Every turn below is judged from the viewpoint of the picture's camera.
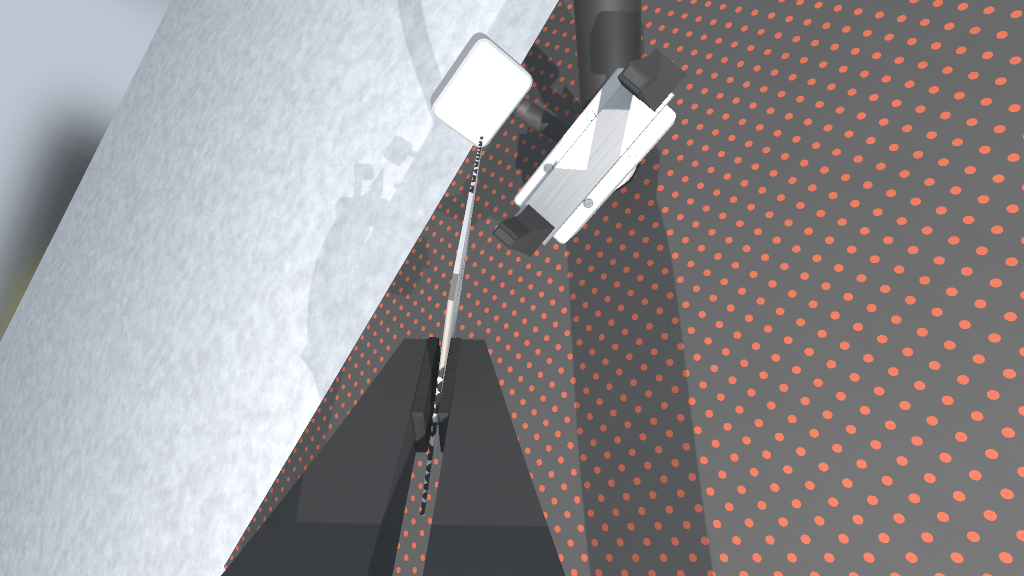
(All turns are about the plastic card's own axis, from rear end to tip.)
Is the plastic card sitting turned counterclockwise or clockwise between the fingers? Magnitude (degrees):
Clockwise, 9°
